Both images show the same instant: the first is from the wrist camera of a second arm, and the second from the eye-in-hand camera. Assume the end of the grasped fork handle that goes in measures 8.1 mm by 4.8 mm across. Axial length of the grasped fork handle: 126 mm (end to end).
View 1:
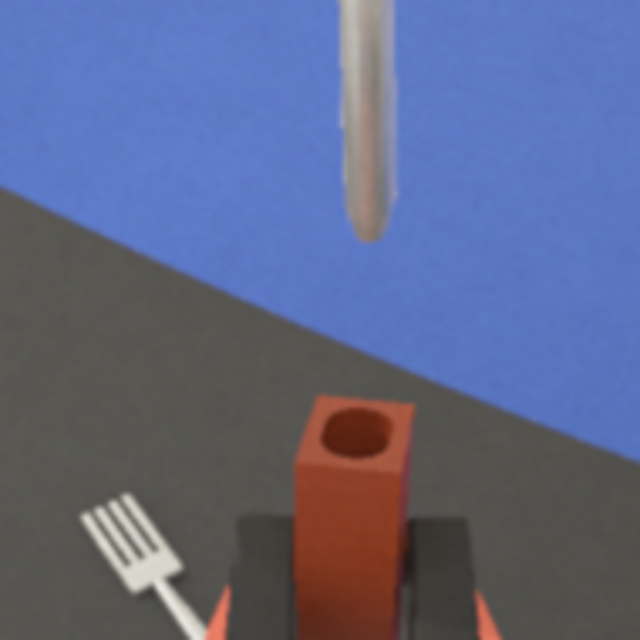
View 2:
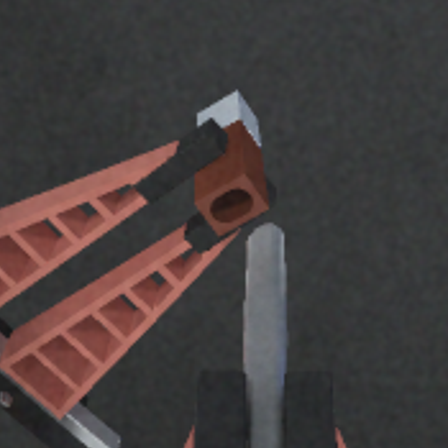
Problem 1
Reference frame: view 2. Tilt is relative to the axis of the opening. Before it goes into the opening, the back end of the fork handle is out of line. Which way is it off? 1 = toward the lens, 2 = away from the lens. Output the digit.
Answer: 1
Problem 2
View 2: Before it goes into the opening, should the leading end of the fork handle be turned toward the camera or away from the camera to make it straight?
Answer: toward
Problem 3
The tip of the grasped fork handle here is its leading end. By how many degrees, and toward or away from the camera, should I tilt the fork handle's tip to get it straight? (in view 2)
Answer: 2 degrees, toward the camera.
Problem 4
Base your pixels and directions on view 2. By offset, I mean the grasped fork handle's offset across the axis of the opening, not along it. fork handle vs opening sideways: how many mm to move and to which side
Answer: 7 mm, left
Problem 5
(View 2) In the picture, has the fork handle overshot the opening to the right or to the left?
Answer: It has overshot to the right.
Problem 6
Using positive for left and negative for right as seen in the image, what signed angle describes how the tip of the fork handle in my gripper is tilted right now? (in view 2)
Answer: -3°
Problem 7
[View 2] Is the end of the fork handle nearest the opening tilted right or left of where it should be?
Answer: right
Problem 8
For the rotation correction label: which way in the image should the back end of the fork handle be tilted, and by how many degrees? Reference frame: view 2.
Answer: Right, 3°
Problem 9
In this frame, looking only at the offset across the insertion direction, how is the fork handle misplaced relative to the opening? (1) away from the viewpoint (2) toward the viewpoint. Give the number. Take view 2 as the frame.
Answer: 2
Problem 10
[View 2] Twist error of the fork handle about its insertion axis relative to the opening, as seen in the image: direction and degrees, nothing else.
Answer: clockwise 6°
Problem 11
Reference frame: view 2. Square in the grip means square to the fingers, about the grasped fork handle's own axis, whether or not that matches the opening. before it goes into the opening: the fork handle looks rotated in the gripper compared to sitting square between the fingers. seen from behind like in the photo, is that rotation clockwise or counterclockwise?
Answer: counterclockwise
